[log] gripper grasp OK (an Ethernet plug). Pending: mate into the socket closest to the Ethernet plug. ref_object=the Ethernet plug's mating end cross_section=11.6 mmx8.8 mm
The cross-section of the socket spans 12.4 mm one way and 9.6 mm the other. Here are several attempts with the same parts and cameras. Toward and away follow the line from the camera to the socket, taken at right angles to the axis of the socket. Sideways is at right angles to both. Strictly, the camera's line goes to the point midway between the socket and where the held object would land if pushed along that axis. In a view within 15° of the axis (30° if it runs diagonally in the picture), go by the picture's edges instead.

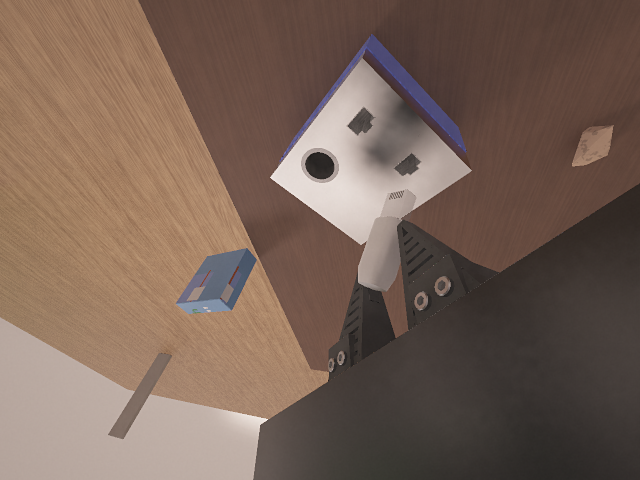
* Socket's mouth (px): (407, 165)
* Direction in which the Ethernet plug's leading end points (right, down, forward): [0.36, -0.90, 0.26]

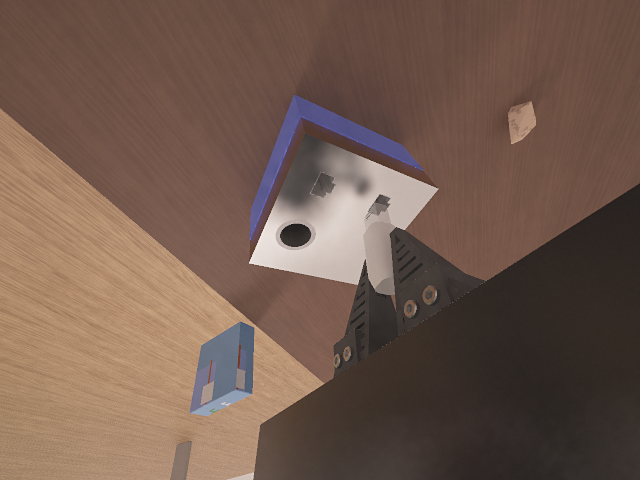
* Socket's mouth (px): (378, 205)
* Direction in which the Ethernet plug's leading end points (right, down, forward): [0.00, -0.72, 0.69]

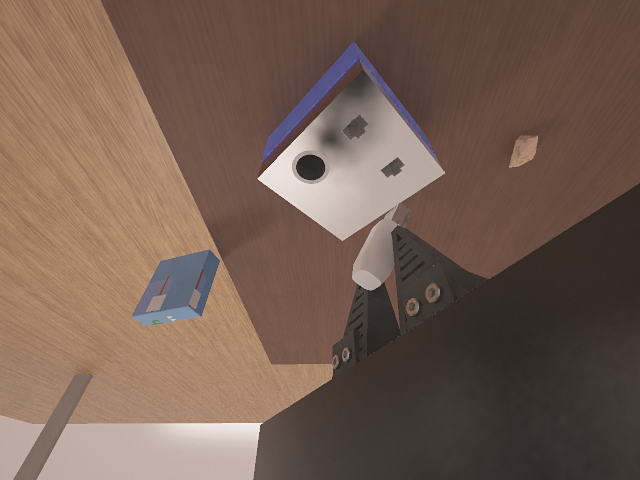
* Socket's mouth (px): (392, 167)
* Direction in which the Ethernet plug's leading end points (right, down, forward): [0.45, -0.67, 0.59]

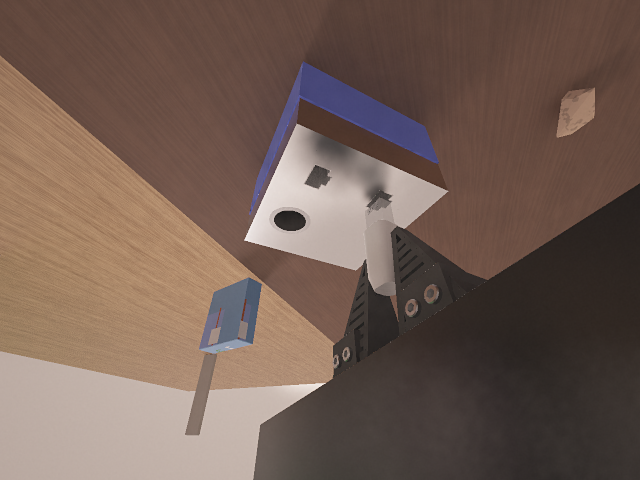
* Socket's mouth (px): (378, 201)
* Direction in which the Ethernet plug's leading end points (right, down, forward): [0.01, -0.80, 0.60]

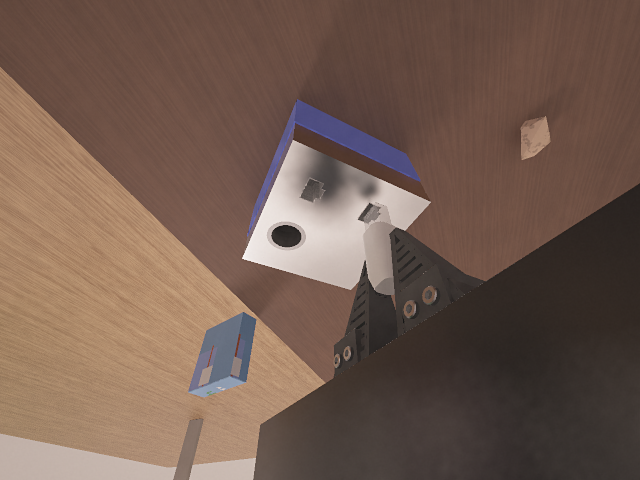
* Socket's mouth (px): (368, 213)
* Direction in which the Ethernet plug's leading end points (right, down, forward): [0.00, -0.72, 0.69]

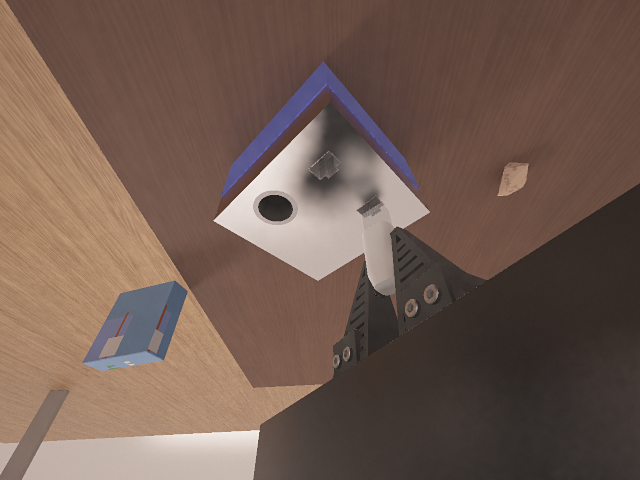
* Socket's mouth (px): (370, 207)
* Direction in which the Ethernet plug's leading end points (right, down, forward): [0.00, -0.72, 0.69]

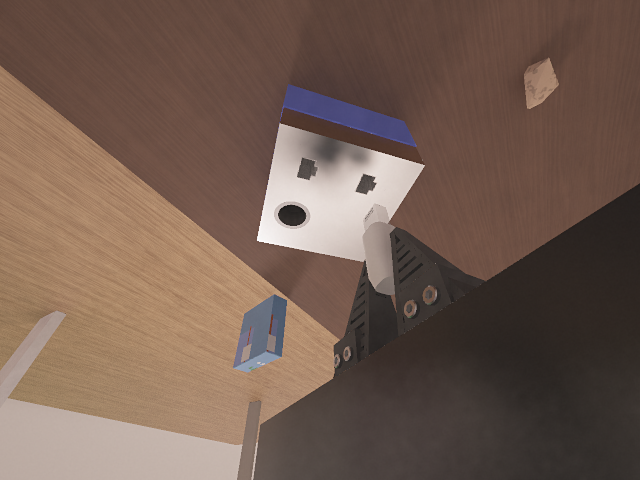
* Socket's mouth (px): (365, 184)
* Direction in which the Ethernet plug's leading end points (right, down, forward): [-0.01, -0.70, 0.71]

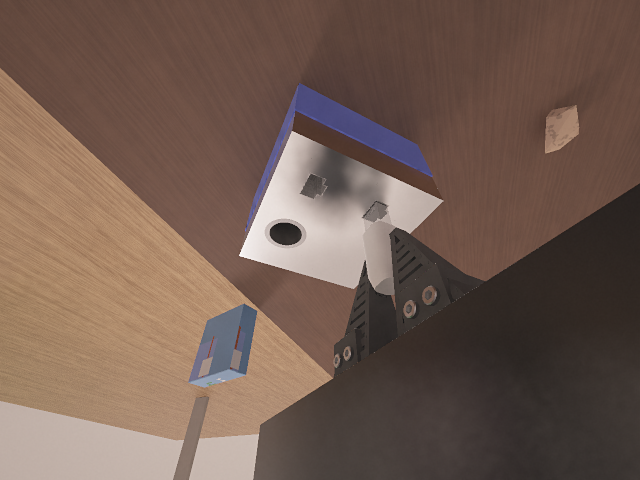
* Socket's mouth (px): (374, 211)
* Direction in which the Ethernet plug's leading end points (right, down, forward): [0.00, -0.72, 0.69]
